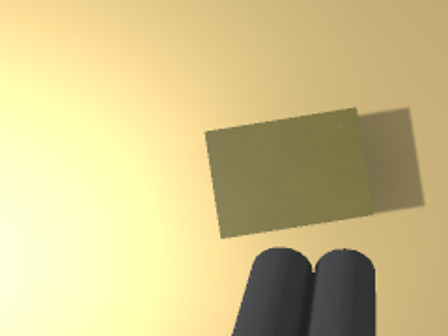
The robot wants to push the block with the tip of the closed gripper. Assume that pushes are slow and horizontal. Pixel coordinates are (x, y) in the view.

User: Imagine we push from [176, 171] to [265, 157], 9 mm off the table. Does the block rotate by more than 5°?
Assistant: Yes
